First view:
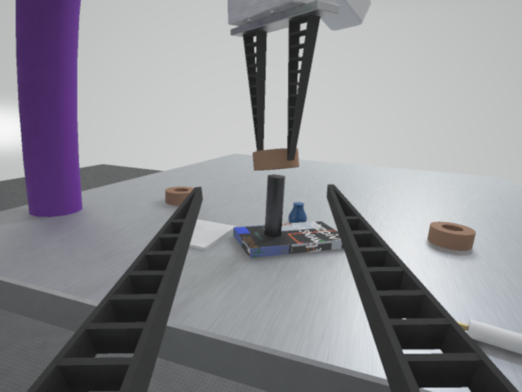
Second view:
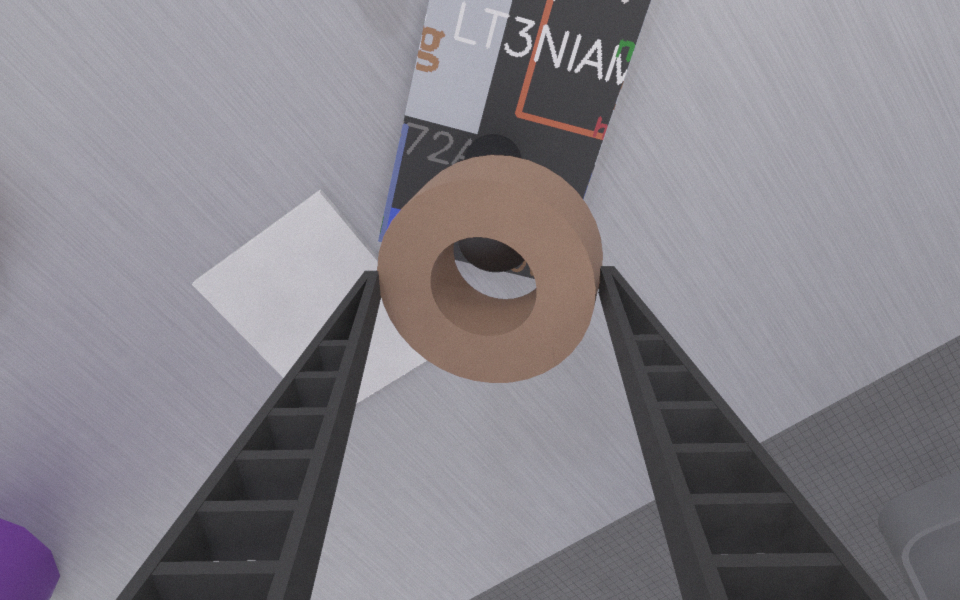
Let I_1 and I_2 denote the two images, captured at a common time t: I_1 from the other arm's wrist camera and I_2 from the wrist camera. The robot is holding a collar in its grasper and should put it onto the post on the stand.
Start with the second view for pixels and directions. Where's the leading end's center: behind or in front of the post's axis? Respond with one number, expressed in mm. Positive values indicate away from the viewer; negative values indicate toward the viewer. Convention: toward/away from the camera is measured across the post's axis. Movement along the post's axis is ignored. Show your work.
The second view: leading end at (501, 254), post at (496, 237)
The first view: leading end at (276, 168), post at (276, 176)
Let g be the gap along the axis, d the offset away from the second view's camera, and s the offset to the right in the second view
s ≈ 0.8 mm
In the second view it looks 3.8 mm out along the axis: 0.37 g + 0.93 d - 0.01 s = 3.8
In the first view it looks 6.9 mm out along the axis: 0.98 g - 0.12 d - 0.14 s = 6.9
Solving: g = 7.3 mm, d = 1.2 mm
So: 1.2

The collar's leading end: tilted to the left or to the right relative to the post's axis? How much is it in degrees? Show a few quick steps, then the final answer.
Leading end at (501, 254)
10 mm back along its center line: (490, 273)
If it were straight, that would be at (502, 273)
The difference has a component of 11.2 px to the left
At about 4.87 px/mm, that's 11.2 / 4.87 = 2.3 mm
Its rear end leans asin(2.3 / 10) = 13° that way, so its leading end points to the right
So: 13° right
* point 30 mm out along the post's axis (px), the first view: (278, 145)
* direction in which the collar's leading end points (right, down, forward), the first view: [0.08, 0.99, 0.06]
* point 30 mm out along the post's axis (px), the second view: (499, 296)
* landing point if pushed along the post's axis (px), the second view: (500, 241)
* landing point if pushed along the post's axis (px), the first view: (276, 176)
